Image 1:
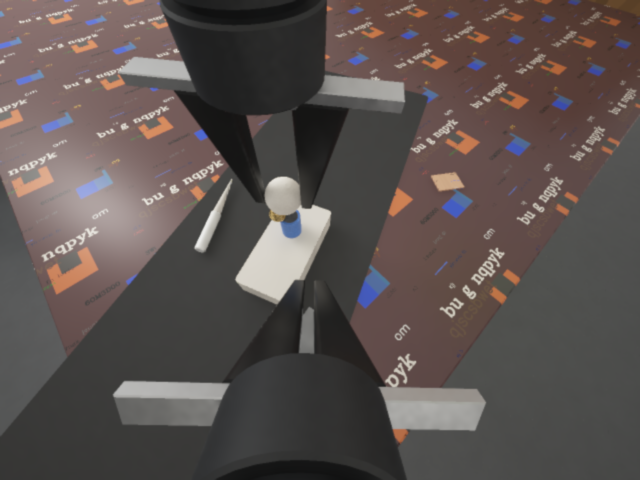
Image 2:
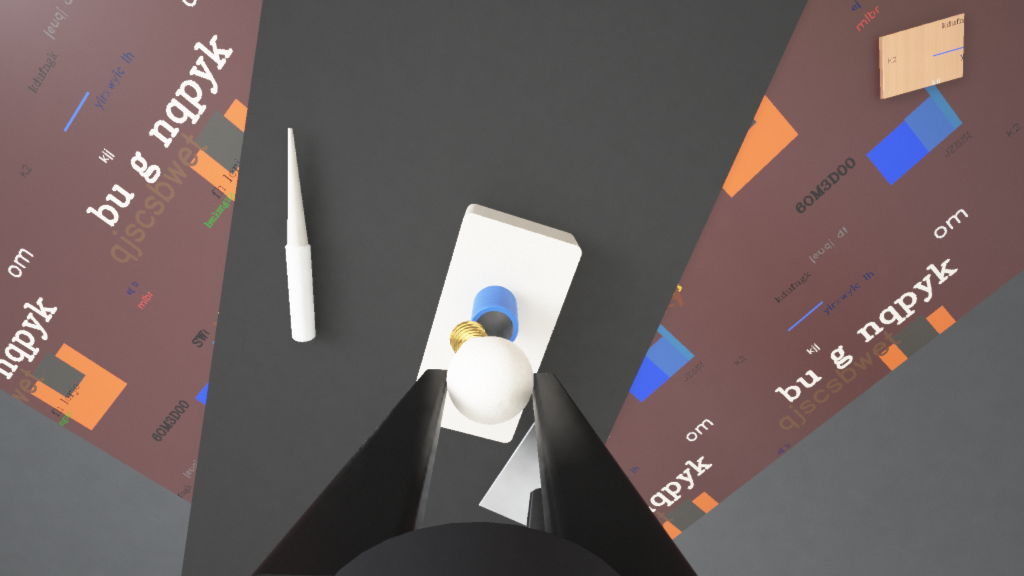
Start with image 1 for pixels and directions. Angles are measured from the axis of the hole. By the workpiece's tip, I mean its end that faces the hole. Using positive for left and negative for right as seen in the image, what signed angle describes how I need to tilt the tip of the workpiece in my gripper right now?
-16°

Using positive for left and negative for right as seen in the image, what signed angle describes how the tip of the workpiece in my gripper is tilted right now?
16°

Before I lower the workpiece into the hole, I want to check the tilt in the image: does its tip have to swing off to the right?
Yes

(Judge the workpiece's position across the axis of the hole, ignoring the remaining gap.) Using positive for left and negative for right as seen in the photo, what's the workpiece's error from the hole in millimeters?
+10.5 mm

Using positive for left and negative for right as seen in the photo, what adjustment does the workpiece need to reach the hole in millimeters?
-10.5 mm

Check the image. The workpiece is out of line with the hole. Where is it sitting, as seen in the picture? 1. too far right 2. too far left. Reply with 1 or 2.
2

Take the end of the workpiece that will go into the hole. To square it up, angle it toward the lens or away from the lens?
Toward the lens

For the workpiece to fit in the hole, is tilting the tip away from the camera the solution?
No
